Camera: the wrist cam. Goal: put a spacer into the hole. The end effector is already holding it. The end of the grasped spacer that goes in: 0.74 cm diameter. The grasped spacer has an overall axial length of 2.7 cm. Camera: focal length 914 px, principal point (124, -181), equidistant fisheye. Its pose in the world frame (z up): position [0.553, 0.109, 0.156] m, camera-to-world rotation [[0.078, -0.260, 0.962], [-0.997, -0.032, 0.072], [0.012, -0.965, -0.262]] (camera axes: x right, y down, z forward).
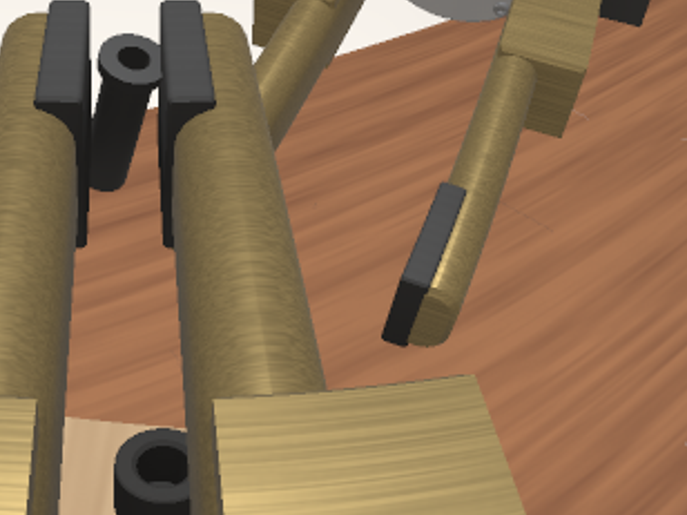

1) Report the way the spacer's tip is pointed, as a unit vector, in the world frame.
[0.23, 0.18, -0.96]

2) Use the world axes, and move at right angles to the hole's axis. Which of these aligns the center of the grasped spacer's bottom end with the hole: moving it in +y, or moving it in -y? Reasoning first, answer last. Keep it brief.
Move right ≈ 11.1 mm, along [0.05, -1.00, 0.00]
Move away from the camera ≈ -23.7 mm, along [1.00, 0.05, 0.00]
y: 11.1 × -1.0 + -23.7 × 0.05 = -12.3 mm
So: -y

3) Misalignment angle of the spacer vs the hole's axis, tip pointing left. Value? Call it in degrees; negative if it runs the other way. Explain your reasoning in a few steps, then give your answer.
Tip at (103, 173)
20 mm back along its center line: (125, 90)
If it were straight, that would be at (103, 68)
The difference has a component of 23.0 px right
At about 6.8 px/mm, that's 23.0 / 6.8 = 3.4 mm
Its upper end leans asin(3.4 / 20) = 10° that way, so its tip points left
So: 10

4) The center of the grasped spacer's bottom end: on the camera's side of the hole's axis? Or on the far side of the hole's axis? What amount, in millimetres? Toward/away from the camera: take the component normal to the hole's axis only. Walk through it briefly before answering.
Tip at (103, 173), hole at (163, 463)
Gap along the axis ≈ 47.3 mm
Pushed straight in, it lands at (103, 363)
Its miss has a component of 98.1 px away from the camera
Scale that way ≈ 4.15 px/mm
Offset = 98.1 / 4.15 = 23.6 mm
So: far side, 23.6 mm

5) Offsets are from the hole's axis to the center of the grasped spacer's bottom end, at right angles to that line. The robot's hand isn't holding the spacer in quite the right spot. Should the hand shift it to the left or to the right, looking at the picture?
It should shift it to the right.

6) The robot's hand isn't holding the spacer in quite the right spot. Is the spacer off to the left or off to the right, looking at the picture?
It's off to the left.

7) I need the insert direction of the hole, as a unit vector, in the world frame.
[0.00, 0.00, -1.00]

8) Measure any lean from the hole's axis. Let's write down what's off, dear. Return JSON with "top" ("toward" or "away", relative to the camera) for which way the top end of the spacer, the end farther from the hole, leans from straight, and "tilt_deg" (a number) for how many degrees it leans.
{"top": "toward", "tilt_deg": 14}

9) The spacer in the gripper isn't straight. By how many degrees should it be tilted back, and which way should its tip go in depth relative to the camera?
14°, tip toward the camera

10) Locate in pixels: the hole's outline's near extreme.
(163, 484)

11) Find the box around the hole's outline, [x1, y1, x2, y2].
[136, 443, 191, 484]

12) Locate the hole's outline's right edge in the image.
(191, 463)

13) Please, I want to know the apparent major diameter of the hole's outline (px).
55 px

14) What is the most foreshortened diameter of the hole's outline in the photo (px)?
41 px

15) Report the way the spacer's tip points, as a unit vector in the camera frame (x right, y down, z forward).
[-0.17, 0.86, 0.48]

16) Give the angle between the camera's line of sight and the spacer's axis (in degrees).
39°
